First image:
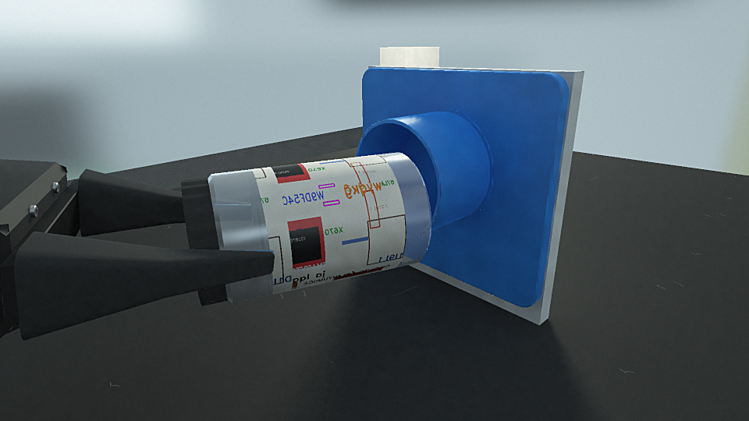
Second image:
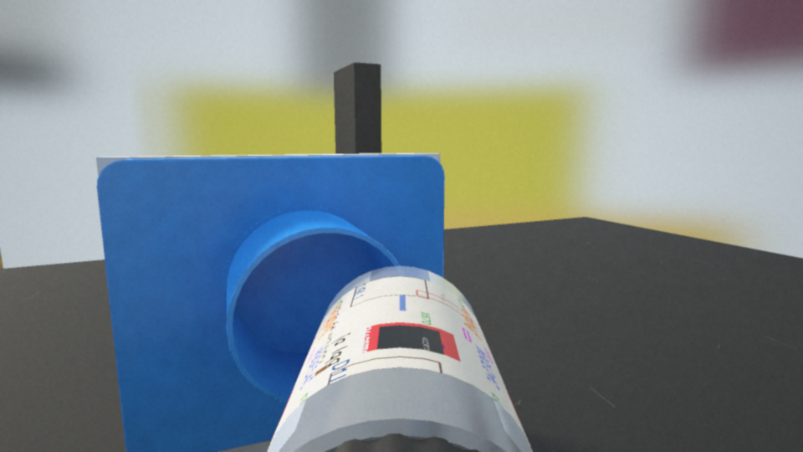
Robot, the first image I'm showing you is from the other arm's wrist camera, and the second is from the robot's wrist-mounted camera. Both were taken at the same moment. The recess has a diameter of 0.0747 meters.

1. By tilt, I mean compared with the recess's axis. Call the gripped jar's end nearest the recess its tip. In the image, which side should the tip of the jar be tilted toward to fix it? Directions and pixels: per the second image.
Left
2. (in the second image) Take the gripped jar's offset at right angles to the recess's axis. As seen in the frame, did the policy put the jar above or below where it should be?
Below
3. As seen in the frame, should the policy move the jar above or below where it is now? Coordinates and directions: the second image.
Above
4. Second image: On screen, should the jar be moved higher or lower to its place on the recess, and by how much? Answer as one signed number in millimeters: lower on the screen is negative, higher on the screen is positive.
+7.2 mm
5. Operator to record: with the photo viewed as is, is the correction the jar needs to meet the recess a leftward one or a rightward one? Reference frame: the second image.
Leftward
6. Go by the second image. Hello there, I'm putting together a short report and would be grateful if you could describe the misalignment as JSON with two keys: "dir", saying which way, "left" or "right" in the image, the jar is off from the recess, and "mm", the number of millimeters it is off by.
{"dir": "right", "mm": 27.6}
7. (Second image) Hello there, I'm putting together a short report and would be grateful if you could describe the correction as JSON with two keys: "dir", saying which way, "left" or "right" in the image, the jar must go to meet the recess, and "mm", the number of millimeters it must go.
{"dir": "left", "mm": 27.6}
